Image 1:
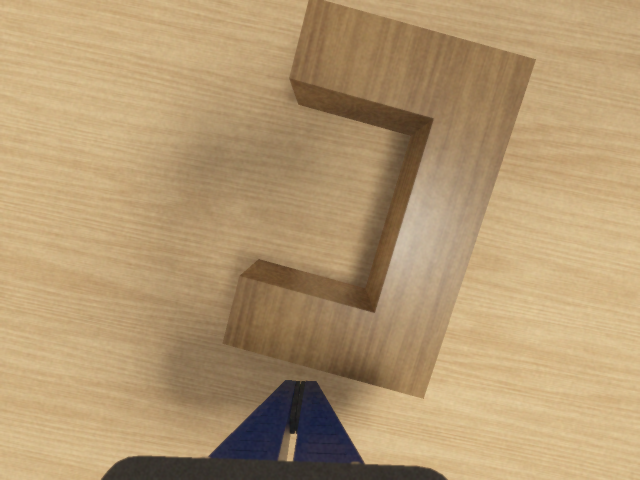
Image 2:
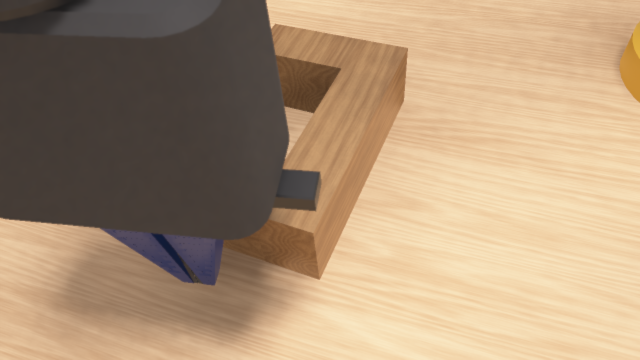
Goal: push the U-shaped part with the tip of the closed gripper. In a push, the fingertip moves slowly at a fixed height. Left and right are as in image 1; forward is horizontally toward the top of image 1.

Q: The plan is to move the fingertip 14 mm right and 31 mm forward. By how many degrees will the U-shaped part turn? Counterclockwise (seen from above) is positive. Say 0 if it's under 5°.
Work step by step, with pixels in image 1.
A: The push goes from (300, 387) to (337, 311).
In image 1, it goes mostly up.
The center of mass is at (384, 213).
The push's line passes through the center of mass.
Pushing up, through the center of mass, slides it with almost no turn.
Answer: 0

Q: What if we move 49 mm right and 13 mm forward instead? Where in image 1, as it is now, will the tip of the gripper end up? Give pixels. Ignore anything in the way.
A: (425, 357)
